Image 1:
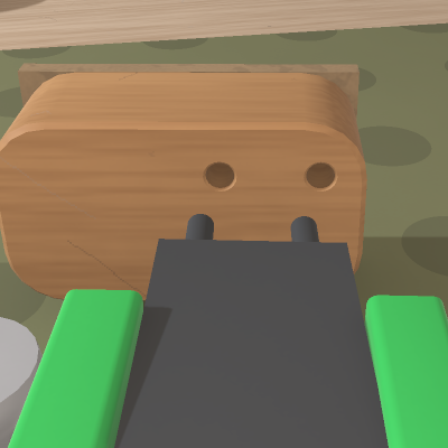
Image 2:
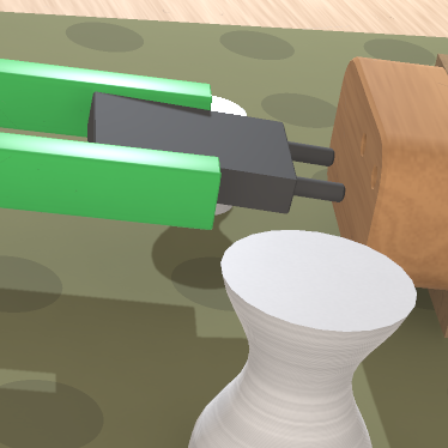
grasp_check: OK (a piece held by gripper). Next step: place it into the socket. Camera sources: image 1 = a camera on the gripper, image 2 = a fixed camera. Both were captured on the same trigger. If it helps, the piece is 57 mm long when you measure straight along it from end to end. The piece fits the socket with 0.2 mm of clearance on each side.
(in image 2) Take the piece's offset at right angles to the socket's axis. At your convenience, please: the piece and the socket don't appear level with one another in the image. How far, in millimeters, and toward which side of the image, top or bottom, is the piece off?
Toward the bottom, 4.2 mm
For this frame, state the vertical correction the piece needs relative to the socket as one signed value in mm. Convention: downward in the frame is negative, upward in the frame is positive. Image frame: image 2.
+4.2 mm
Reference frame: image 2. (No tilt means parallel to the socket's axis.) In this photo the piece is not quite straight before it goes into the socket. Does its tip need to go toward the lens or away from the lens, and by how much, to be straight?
Toward the lens, 3°
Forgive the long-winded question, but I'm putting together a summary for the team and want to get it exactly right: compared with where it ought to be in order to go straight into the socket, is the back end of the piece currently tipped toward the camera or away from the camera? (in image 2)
Toward
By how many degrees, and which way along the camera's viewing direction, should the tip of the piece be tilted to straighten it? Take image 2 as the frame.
3° toward the camera
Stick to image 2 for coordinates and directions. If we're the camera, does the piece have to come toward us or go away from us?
toward us
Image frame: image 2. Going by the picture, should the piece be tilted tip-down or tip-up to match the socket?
tip-up
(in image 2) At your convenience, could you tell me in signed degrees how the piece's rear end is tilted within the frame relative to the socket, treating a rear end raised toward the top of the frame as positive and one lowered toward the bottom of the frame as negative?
+2°
